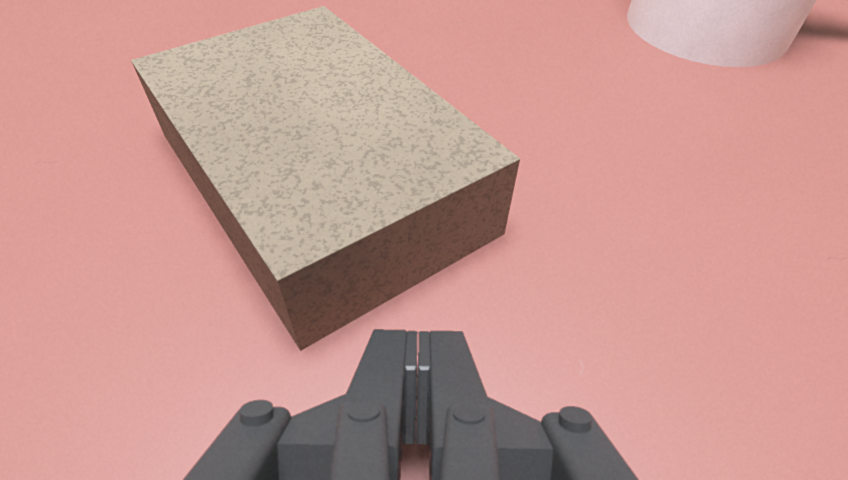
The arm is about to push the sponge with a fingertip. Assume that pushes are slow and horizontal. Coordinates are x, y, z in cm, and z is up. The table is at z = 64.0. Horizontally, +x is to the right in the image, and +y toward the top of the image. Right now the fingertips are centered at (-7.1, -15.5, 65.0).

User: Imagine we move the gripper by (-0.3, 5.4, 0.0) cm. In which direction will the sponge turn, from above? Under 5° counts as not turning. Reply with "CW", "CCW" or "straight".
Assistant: CCW
